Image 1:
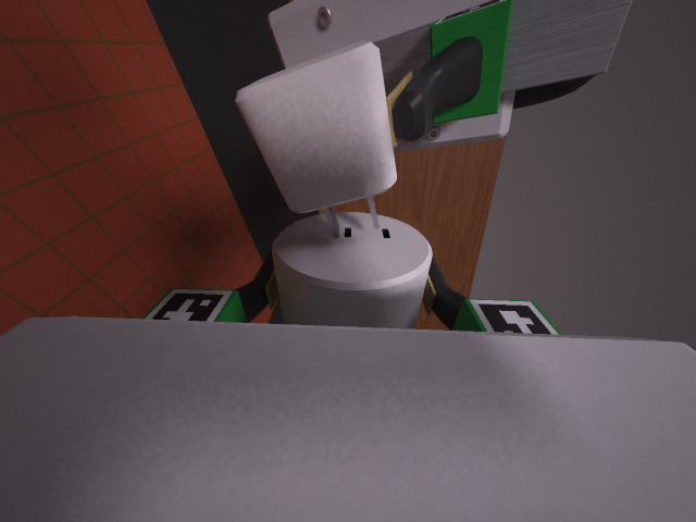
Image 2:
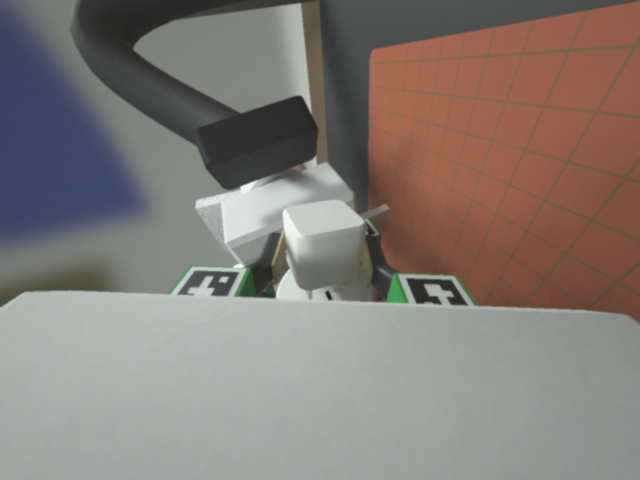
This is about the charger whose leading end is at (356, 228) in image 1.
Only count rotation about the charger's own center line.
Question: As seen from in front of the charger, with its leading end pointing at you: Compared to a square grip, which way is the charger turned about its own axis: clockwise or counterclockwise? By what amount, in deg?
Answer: Clockwise, 23.1 degrees
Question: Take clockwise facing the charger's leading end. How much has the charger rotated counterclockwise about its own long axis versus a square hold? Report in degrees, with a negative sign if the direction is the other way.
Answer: -23.1
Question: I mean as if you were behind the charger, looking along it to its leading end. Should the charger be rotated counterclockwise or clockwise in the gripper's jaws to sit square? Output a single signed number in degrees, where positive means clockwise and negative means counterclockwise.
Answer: 23.1
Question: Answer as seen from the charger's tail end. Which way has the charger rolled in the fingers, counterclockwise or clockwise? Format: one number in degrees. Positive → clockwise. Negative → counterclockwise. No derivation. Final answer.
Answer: -23.1
